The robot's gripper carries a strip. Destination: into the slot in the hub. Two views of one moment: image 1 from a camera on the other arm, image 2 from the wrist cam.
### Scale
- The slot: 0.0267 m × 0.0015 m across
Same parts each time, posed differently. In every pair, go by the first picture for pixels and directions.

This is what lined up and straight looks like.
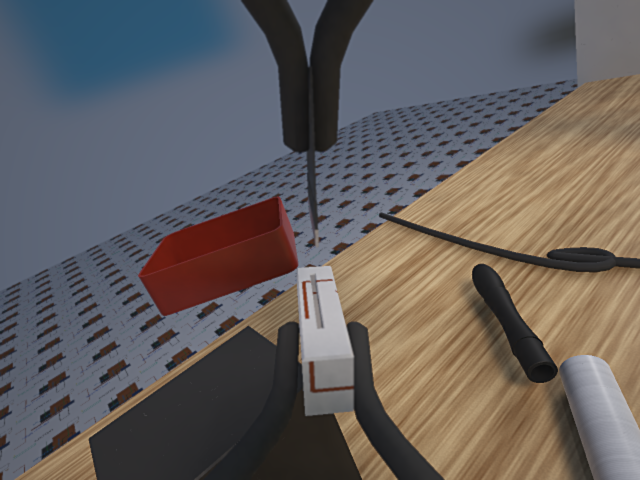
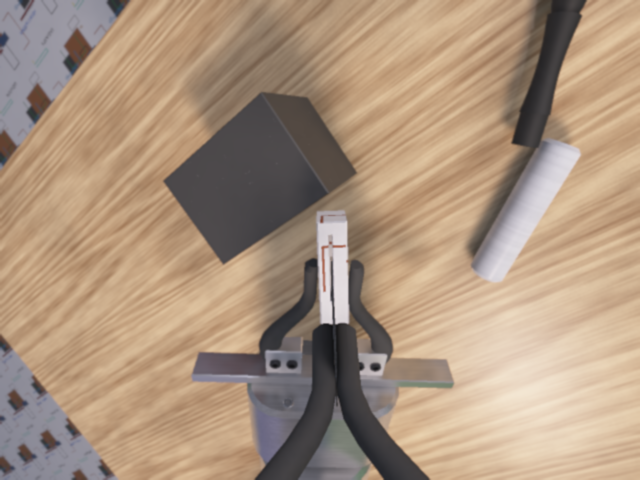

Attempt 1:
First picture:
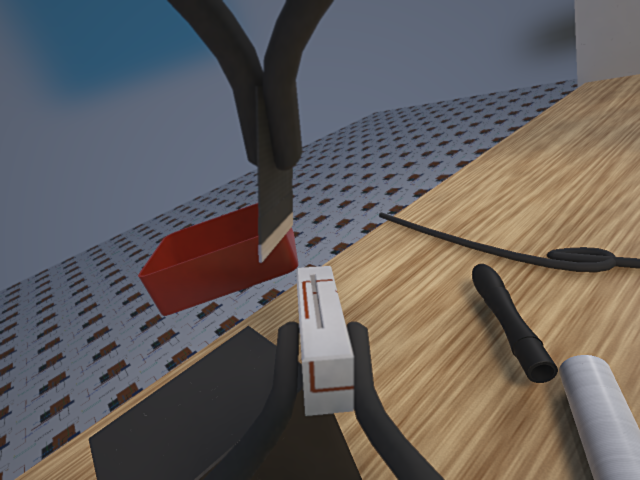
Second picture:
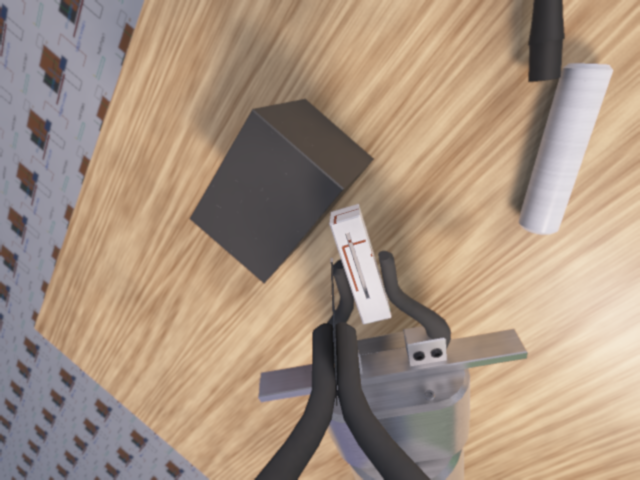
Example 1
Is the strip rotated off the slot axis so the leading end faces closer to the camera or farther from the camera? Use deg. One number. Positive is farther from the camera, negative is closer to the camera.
-2
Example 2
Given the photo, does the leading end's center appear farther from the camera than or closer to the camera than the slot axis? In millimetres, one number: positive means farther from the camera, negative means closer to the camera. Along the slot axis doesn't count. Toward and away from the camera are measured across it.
-0.2
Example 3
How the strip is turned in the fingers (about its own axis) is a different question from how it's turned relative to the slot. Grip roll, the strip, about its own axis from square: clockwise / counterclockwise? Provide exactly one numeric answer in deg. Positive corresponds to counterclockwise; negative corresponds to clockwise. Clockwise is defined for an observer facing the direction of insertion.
0
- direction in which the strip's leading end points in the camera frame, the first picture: [-0.04, 0.93, 0.36]

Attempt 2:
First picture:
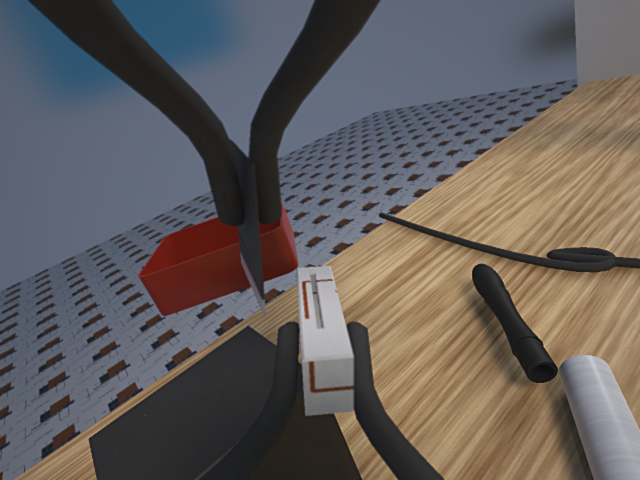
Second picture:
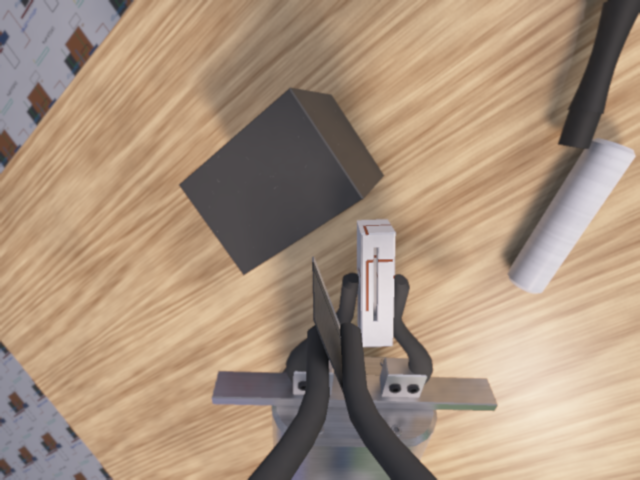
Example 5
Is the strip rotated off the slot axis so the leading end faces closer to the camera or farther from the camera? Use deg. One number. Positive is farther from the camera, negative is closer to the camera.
3
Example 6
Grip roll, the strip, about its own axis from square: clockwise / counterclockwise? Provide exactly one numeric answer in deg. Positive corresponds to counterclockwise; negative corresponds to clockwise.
17
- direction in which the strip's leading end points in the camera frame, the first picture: [-0.01, 0.90, 0.44]
